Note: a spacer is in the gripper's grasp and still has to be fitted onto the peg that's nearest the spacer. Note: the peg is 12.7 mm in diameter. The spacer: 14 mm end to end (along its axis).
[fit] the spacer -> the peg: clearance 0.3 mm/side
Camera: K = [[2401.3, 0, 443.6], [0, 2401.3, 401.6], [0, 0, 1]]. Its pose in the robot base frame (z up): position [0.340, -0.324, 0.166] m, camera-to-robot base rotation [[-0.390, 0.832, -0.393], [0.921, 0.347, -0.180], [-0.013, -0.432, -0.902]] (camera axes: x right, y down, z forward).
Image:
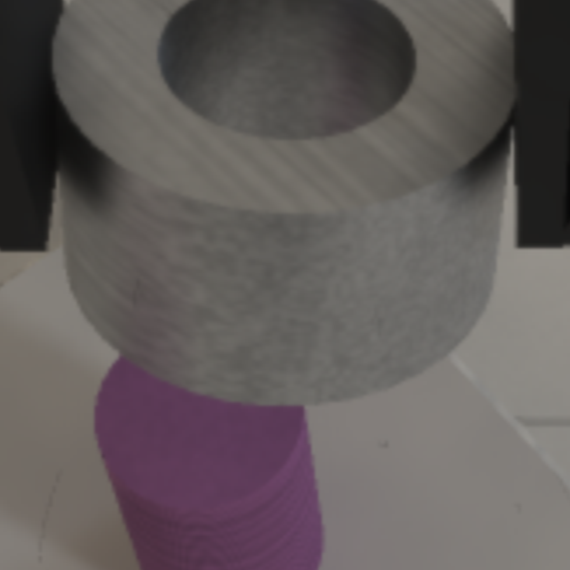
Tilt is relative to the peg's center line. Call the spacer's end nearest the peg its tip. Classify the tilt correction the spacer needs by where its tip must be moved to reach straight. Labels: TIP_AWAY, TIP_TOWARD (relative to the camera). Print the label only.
TIP_AWAY

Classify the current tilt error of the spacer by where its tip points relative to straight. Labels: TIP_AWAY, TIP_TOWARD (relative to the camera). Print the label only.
TIP_TOWARD
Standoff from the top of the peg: 0.0140 m
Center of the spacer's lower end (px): (281, 251)

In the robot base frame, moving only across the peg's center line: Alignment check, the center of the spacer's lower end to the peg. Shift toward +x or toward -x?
+x

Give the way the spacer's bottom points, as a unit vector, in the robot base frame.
[0.30, 0.04, -0.95]

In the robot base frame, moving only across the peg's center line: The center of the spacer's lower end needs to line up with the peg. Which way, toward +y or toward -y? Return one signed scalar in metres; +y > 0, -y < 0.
-0.0042
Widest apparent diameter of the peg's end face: 211 px
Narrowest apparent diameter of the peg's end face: 187 px
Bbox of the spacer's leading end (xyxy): [65, 111, 495, 410]
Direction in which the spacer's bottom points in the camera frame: [-0.07, 0.68, 0.73]
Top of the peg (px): (198, 412)
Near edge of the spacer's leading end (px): (325, 407)

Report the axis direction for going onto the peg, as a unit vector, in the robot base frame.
[0.00, 0.00, -1.00]
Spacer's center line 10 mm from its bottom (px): (285, 113)
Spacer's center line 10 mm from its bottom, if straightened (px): (267, 157)
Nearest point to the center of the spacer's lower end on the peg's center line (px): (172, 303)

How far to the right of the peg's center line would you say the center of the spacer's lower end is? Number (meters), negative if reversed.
0.0065

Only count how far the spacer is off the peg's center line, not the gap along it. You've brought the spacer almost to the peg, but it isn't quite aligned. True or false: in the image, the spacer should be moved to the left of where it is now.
True

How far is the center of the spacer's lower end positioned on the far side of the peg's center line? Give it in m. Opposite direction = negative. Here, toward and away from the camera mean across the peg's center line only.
0.0019

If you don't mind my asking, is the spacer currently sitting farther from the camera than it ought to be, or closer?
farther

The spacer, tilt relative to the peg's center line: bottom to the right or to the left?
Left

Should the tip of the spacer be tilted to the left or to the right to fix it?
The tip should be tilted to the right.
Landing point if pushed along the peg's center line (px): (298, 364)
